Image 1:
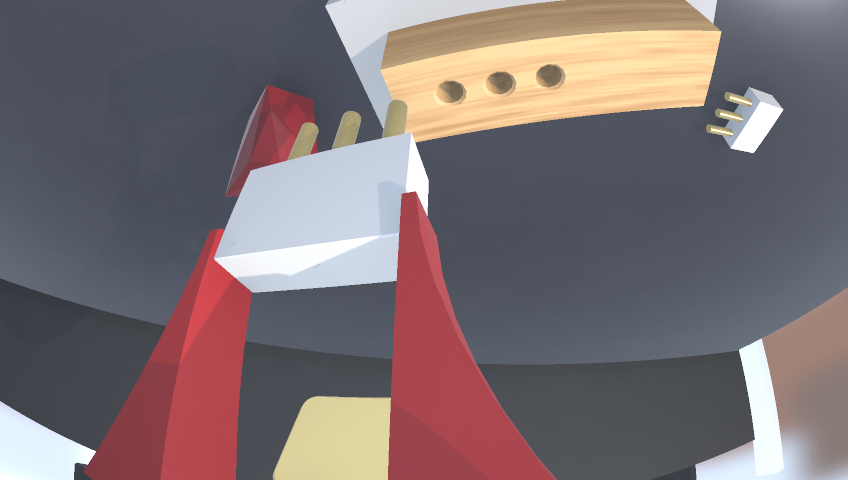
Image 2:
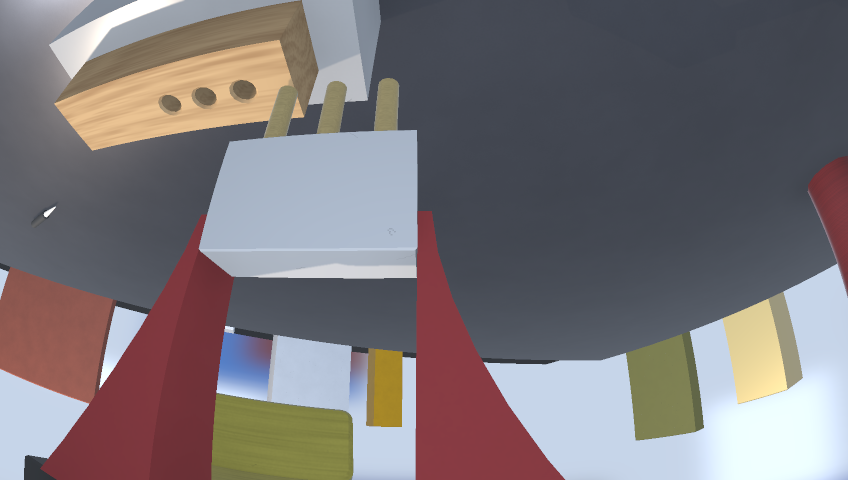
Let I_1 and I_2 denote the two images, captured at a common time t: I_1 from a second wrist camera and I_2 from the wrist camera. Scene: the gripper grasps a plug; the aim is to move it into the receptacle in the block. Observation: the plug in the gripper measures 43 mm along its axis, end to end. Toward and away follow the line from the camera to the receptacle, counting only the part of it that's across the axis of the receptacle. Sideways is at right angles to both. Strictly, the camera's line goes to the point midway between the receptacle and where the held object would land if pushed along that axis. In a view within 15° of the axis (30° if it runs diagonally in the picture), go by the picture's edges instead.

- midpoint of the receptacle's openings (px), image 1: [499, 85]
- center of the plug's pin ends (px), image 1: [351, 118]
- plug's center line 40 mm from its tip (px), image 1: [315, 253]
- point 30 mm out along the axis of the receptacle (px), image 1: [520, 178]
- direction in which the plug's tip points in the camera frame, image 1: [0.04, -0.81, 0.59]
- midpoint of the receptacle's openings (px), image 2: [204, 98]
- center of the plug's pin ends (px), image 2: [337, 88]
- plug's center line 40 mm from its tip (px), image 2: [310, 247]
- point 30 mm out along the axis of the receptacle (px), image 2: [160, 192]
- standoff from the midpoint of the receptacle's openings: 2.0 mm
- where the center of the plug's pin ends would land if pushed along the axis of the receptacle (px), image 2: [338, 83]
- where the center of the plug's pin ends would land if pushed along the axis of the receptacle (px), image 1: [352, 113]

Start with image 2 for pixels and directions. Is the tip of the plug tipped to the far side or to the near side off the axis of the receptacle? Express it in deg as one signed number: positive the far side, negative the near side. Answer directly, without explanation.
-2

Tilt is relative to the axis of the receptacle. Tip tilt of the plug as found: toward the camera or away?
As found, the tip is tilted 2° toward the camera.

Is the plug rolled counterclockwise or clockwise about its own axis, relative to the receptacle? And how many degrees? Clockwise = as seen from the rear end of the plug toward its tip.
clockwise, 1°

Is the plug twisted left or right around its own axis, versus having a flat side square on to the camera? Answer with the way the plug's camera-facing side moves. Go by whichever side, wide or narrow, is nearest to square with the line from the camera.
left

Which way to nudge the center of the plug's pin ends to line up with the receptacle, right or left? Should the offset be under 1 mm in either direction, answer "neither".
left

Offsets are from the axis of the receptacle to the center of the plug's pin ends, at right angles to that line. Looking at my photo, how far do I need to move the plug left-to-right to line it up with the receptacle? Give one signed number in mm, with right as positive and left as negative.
-29.9 mm

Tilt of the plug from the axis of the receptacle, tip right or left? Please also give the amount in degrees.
left, 2°

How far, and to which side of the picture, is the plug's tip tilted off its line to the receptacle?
2° to the left

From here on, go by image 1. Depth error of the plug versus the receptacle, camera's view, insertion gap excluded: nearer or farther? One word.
farther

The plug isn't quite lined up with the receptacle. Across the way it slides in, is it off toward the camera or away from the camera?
away
